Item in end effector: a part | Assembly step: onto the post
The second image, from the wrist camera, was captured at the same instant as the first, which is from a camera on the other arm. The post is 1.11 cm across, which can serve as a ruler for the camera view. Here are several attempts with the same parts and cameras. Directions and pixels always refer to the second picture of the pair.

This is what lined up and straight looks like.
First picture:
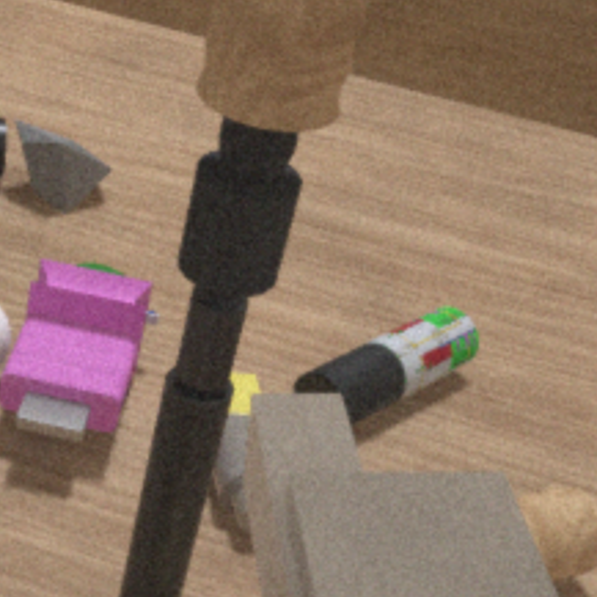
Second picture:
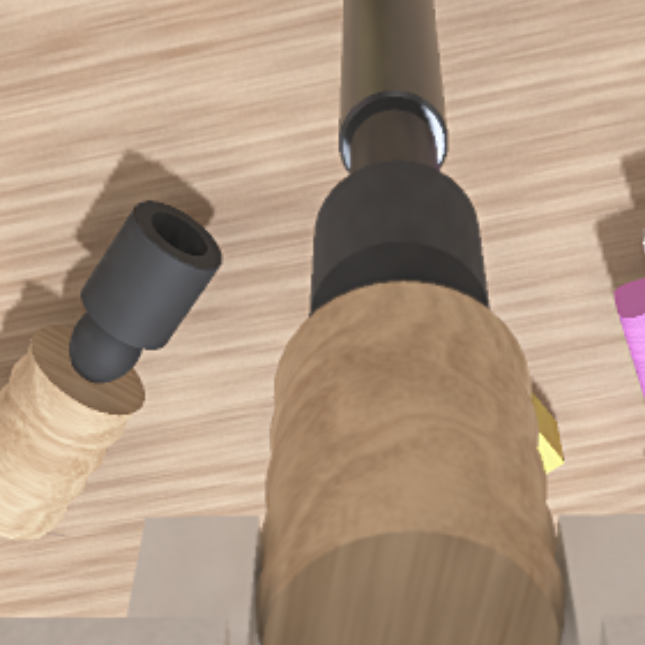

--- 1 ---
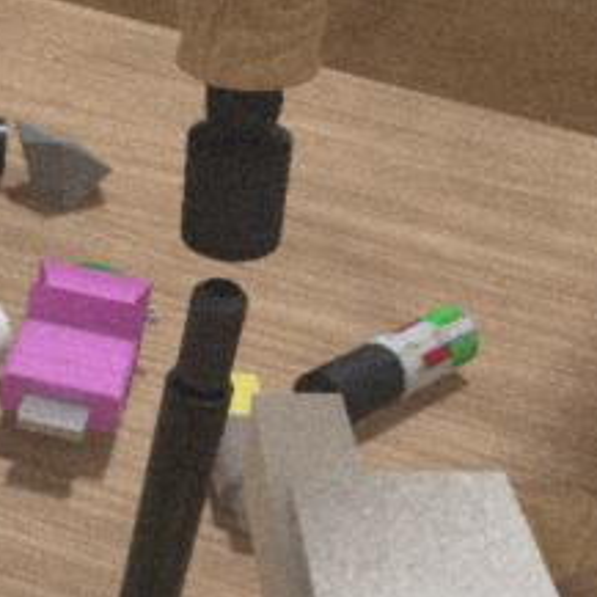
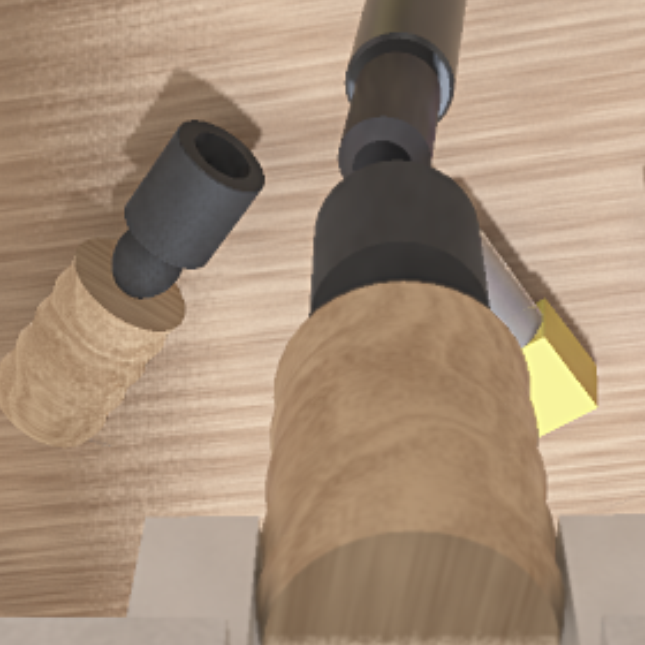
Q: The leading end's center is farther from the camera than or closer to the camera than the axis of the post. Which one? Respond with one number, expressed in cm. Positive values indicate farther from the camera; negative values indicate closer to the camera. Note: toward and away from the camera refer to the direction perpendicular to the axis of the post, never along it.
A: +0.40
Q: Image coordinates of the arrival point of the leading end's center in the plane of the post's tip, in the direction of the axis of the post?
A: (402, 203)

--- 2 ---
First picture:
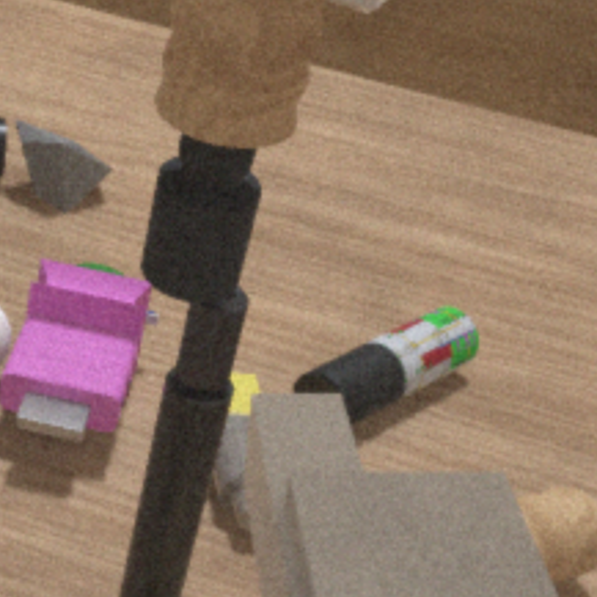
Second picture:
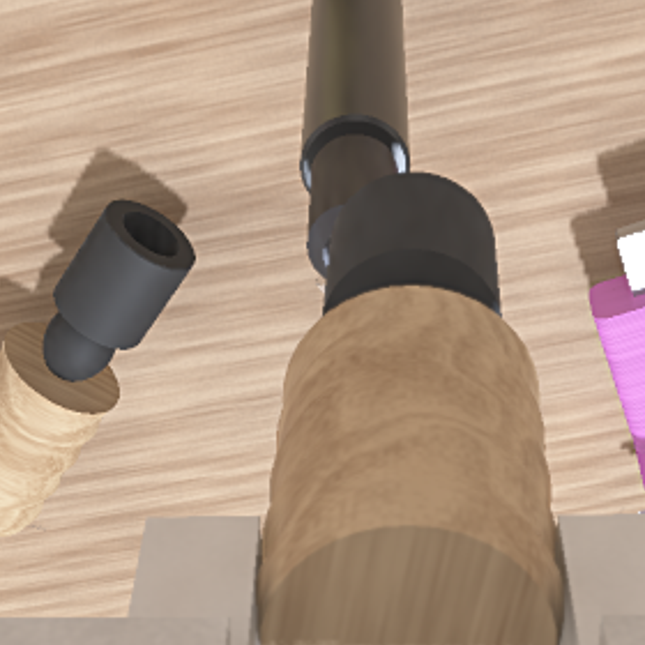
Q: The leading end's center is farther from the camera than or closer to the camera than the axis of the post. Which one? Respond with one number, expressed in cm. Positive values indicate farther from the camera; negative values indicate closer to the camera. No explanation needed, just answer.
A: -0.10
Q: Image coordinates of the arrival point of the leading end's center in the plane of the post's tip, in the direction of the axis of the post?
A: (412, 245)

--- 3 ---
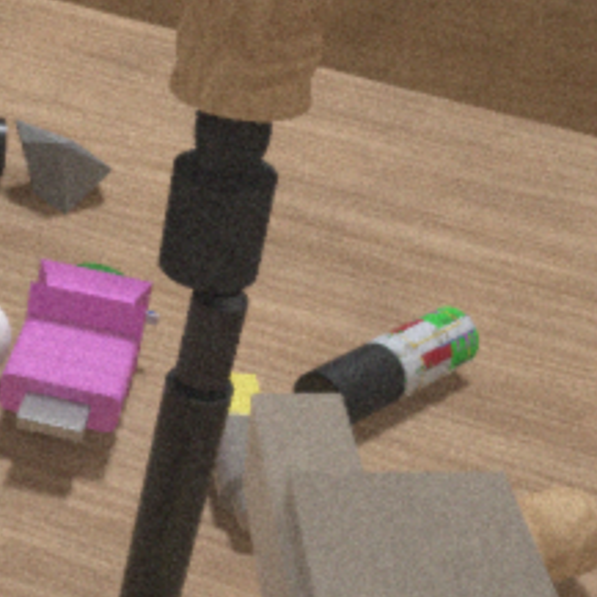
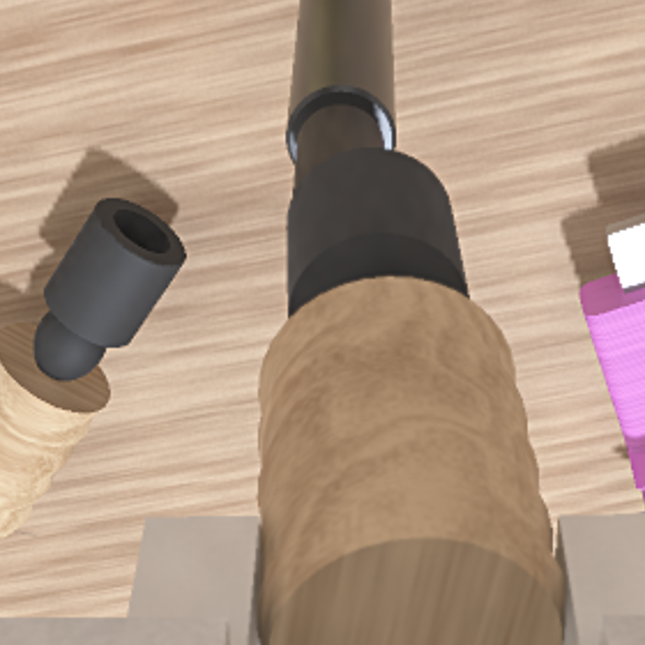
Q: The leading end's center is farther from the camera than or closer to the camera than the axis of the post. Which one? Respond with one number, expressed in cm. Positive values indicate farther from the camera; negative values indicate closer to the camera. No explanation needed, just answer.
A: -0.07
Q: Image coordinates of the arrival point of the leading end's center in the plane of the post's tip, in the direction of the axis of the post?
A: (369, 212)
